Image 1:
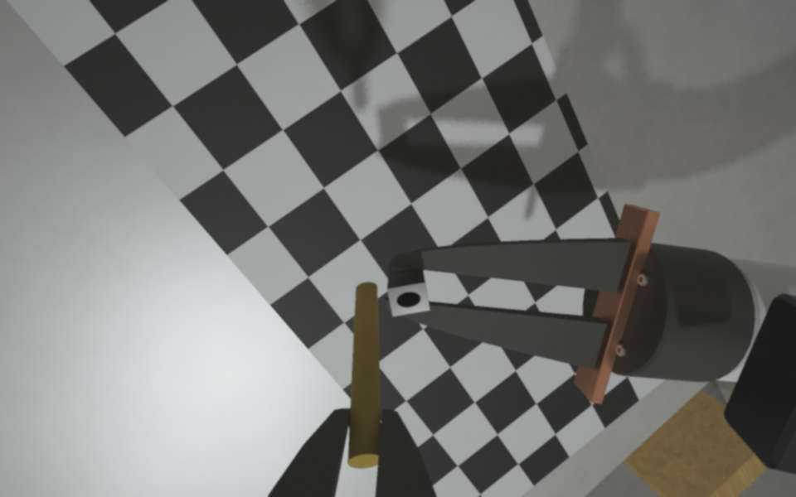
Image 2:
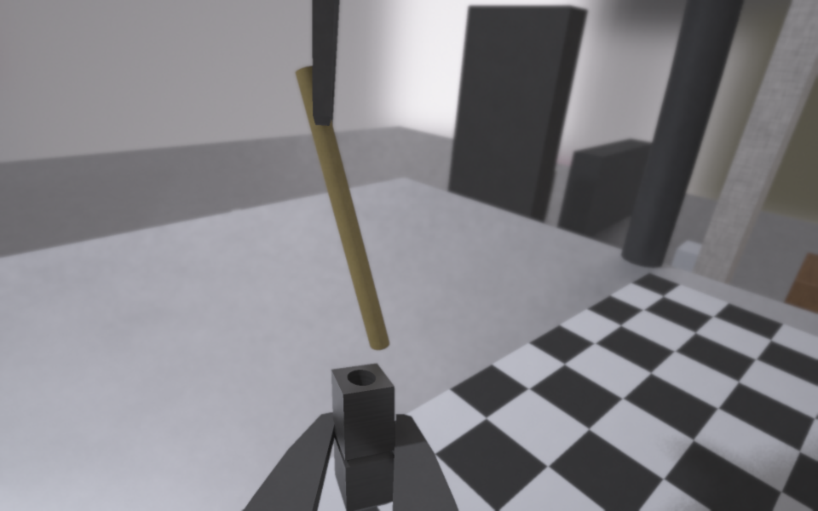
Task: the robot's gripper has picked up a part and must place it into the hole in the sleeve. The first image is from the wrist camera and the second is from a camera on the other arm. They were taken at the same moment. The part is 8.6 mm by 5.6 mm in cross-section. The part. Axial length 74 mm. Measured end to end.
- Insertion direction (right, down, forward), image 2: [0.01, 0.99, 0.15]
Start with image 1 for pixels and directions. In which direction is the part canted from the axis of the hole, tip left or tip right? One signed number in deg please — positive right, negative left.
-4
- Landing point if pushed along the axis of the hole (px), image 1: (367,285)
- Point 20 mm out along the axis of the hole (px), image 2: (359,297)
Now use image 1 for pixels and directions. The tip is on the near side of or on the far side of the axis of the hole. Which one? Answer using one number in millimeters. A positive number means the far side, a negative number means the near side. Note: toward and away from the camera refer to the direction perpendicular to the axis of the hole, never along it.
-5.0
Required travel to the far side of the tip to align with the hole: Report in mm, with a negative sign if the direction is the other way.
5.0
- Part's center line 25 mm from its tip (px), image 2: (357,259)
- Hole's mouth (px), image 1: (408,299)
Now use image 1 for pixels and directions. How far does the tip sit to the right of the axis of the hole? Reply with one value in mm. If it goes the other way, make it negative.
-16.8
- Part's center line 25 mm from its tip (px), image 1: (366,330)
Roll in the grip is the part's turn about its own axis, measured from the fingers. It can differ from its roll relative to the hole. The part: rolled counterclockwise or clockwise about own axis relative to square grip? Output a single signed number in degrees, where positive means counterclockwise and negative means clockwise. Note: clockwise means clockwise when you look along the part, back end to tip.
10
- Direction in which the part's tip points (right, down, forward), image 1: [-0.06, -0.51, 0.86]
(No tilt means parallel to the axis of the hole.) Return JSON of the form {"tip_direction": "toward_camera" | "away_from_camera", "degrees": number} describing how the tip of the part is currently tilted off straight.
{"tip_direction": "toward_camera", "degrees": 13}
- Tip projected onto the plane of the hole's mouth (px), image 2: (379,351)
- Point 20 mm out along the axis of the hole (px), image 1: (409,322)
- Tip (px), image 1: (366,287)
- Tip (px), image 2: (379,344)
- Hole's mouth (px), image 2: (361,377)
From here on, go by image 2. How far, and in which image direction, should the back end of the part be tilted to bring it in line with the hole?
13° to the right
